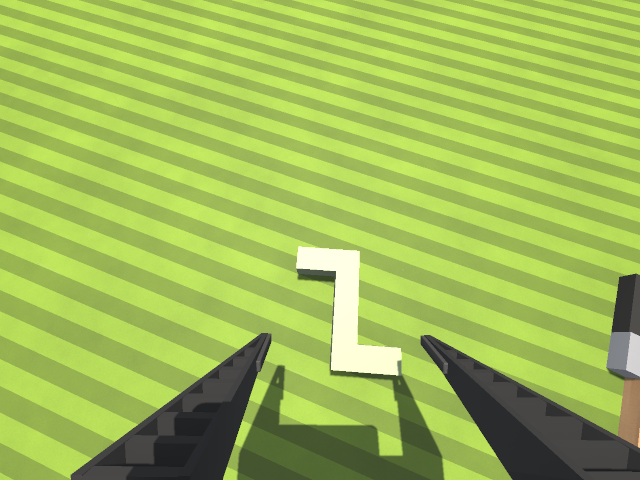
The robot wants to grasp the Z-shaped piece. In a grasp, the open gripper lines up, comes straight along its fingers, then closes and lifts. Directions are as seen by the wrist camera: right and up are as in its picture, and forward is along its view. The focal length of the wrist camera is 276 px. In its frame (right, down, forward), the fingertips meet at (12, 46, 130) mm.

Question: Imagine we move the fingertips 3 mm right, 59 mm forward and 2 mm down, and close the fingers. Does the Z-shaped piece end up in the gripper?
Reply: Yes.

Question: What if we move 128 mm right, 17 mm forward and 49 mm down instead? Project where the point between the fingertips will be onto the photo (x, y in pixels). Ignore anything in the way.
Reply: (583, 418)

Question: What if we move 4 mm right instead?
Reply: (354, 338)

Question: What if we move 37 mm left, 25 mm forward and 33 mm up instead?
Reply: (275, 263)

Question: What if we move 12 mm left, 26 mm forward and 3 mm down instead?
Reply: (321, 327)

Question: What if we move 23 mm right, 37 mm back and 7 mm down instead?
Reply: (424, 396)

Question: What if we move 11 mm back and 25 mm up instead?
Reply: (348, 289)

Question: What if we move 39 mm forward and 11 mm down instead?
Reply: (340, 333)
